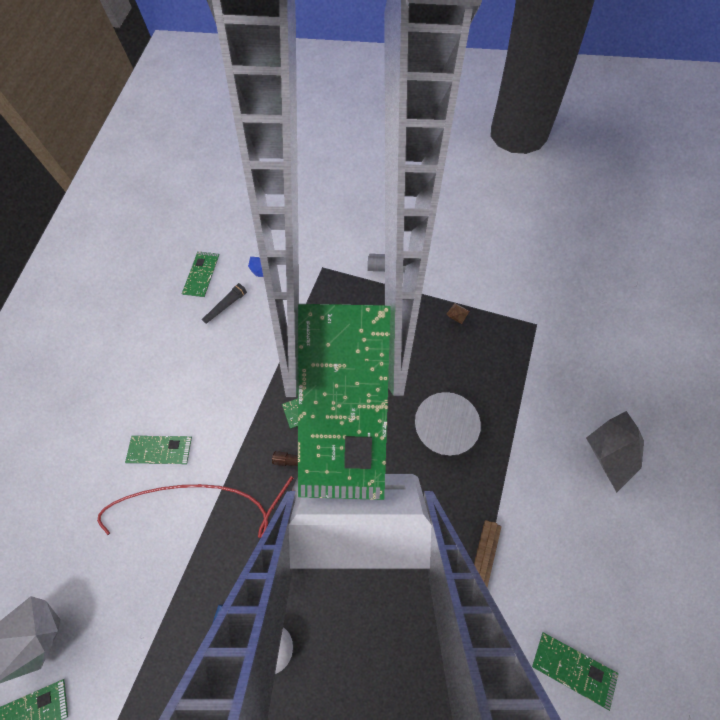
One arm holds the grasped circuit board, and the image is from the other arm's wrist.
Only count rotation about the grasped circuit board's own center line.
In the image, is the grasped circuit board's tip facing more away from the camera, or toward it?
Away

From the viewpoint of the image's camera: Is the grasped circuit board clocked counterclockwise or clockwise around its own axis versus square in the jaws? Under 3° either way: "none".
Clockwise
